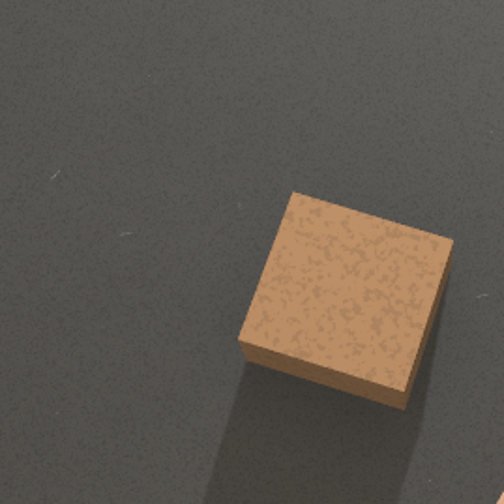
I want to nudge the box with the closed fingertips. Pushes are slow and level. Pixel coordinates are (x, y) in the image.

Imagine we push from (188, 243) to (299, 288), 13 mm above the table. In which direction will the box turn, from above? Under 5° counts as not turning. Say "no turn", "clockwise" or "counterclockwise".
no turn
